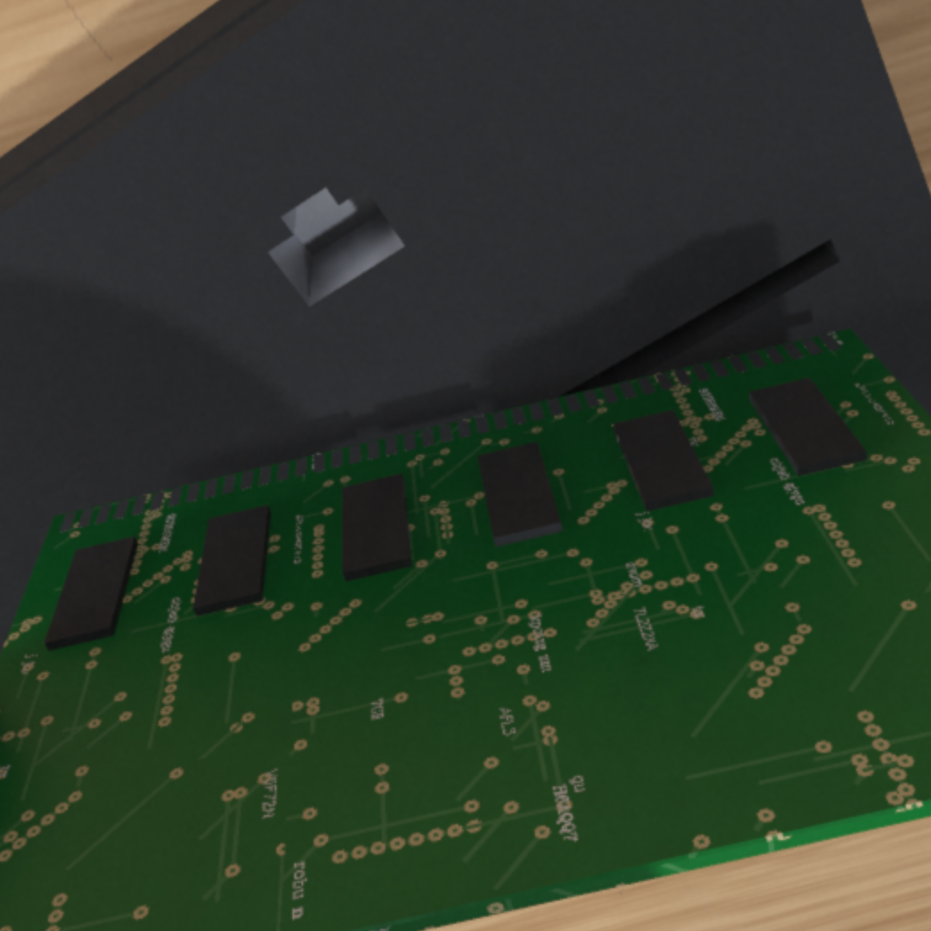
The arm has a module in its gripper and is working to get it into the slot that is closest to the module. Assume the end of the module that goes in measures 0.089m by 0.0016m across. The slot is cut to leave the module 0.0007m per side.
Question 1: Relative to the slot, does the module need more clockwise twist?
No.

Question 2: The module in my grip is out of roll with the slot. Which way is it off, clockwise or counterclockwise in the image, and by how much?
Clockwise, by 19°.

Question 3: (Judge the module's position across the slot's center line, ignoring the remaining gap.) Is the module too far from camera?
No

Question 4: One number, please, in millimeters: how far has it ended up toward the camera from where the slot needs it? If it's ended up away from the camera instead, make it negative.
+7.6 mm

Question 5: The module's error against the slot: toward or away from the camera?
Toward

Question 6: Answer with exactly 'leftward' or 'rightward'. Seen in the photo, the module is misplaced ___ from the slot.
leftward

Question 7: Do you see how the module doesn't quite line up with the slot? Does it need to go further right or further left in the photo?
It needs to go further right.
